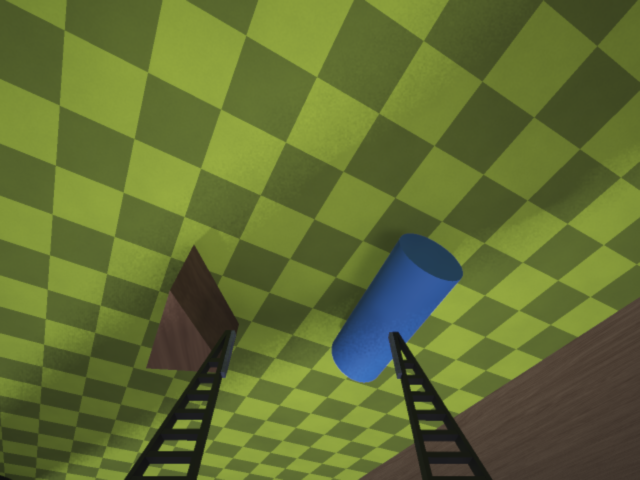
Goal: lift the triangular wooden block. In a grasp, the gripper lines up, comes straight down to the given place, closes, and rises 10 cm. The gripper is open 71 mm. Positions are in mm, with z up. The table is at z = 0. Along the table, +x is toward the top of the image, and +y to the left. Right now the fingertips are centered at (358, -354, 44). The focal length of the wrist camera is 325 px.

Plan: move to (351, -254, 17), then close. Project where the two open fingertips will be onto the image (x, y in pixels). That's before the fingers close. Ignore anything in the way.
(63, 301) and (195, 302)

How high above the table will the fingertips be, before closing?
17 mm

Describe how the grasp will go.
A finger hits the triangular wooden block on the way in.

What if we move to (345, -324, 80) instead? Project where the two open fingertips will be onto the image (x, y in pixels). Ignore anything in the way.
(145, 429) and (325, 430)

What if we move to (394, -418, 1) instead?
(368, 217) and (507, 219)

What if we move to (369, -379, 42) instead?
(289, 313) and (445, 315)

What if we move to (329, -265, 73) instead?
(29, 430) and (191, 431)

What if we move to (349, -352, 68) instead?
(222, 393) and (390, 394)

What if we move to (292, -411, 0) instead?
(344, 342) and (446, 343)
